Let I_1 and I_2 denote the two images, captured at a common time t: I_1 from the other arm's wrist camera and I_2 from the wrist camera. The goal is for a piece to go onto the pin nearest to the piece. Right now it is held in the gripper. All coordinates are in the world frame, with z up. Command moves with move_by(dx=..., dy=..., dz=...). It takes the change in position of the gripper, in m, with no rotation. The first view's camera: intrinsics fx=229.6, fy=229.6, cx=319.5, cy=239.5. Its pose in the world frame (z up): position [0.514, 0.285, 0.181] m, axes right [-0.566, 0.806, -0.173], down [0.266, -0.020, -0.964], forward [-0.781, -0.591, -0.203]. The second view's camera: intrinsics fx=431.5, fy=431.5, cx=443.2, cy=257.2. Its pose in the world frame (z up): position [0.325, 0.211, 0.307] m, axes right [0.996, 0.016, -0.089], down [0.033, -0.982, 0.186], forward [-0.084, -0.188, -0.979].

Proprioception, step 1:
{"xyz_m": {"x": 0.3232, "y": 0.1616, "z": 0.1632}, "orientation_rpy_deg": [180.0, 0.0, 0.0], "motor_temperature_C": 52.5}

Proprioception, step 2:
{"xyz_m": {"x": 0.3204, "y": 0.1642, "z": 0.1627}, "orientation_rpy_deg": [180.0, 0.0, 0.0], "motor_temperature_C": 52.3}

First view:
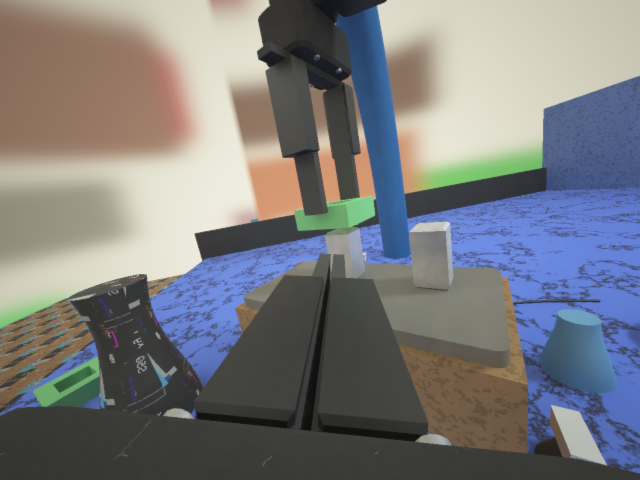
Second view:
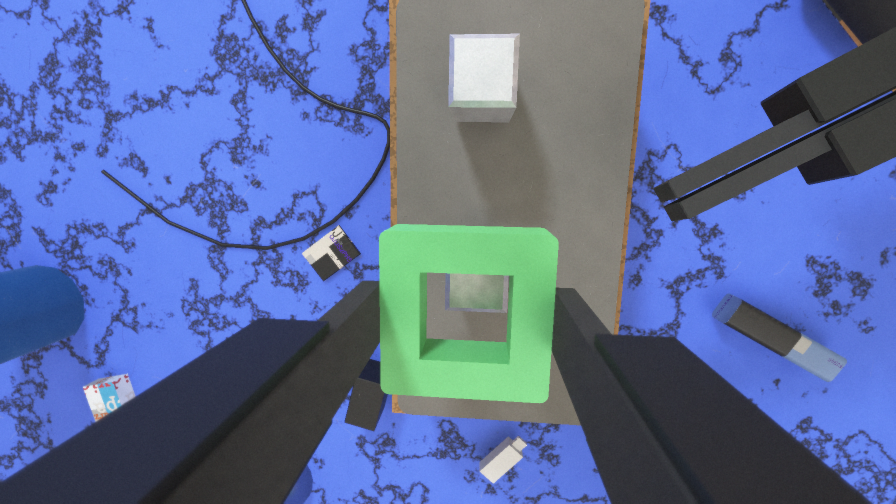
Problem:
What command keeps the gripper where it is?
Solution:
move_by(dx=0.0000, dy=0.0000, dz=0.0000)
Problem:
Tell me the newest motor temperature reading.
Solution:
52.3 C
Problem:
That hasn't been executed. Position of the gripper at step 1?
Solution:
{"x": 0.3232, "y": 0.1616, "z": 0.1632}
